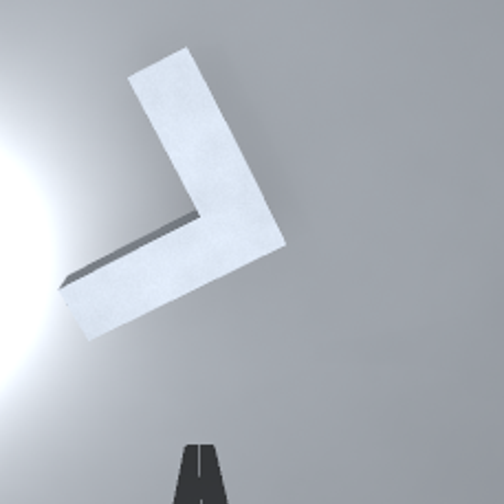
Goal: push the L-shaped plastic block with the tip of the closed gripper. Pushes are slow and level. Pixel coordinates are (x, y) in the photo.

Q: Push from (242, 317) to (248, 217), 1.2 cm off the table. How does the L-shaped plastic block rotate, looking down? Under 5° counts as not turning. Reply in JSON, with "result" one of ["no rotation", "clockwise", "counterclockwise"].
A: {"result": "counterclockwise"}
